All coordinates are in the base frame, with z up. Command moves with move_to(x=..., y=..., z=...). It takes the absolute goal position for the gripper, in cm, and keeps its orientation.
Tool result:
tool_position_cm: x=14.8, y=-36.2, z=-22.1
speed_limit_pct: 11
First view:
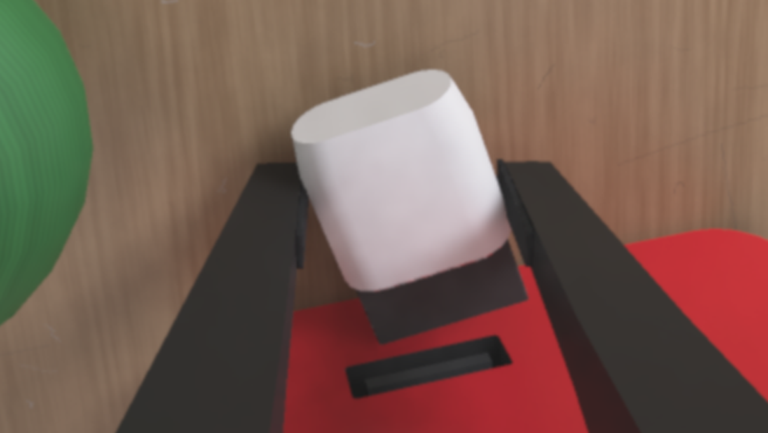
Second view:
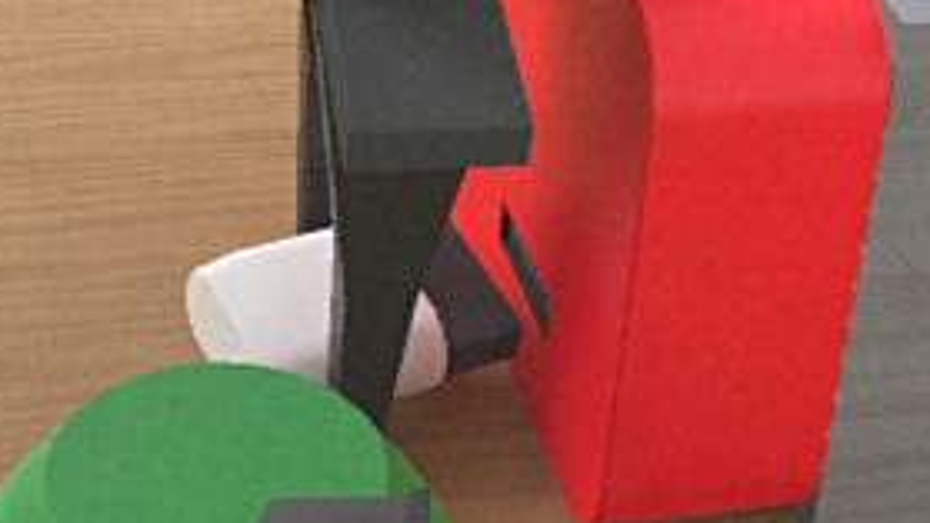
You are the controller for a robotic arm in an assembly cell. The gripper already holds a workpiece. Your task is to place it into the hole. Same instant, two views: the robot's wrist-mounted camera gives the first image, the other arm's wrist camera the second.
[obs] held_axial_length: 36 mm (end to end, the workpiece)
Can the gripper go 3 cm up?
move_to(x=14.8, y=-36.2, z=-19.1)
